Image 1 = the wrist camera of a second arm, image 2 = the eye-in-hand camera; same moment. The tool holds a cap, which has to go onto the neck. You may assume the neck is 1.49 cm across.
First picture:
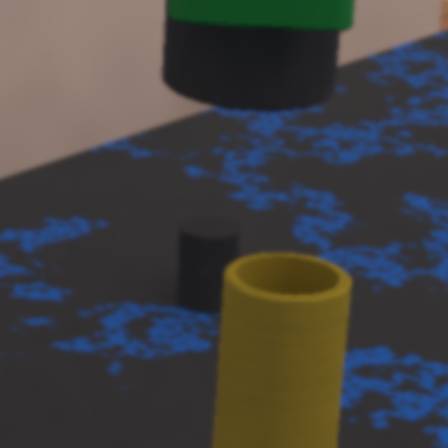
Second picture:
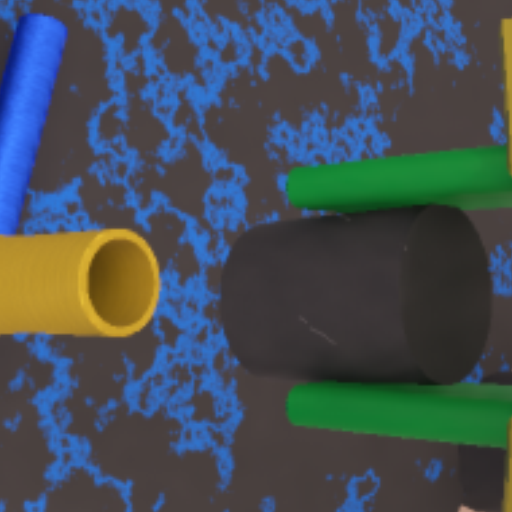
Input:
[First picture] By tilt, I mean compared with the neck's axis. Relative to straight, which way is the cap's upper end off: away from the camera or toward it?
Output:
Its upper end is off toward the camera.

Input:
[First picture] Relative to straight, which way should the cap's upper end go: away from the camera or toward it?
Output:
Its upper end should go away from the camera.

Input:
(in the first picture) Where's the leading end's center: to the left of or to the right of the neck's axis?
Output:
left

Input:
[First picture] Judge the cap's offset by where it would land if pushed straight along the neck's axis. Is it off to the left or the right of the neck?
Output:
left

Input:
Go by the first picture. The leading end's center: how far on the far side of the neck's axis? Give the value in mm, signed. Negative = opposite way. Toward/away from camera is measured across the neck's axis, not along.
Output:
1.9

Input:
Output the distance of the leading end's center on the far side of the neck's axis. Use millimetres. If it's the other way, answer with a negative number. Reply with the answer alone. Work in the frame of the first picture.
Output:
1.9
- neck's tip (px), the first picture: [288, 275]
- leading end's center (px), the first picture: [248, 84]
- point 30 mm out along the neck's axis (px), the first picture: [307, 25]
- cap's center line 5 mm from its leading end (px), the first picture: [251, 42]
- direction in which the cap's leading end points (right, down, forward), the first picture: [-0.10, 0.93, 0.37]
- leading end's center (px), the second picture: [271, 301]
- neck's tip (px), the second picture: [121, 282]
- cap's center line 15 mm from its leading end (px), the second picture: [367, 297]
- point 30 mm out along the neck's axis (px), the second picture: [288, 280]
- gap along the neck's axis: 22.2 mm
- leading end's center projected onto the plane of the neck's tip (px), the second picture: [153, 301]
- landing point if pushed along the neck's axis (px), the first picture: [236, 265]

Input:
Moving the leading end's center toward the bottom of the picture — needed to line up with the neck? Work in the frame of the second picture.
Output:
no

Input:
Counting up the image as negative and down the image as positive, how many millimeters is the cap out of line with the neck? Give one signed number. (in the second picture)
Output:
+2.6 mm
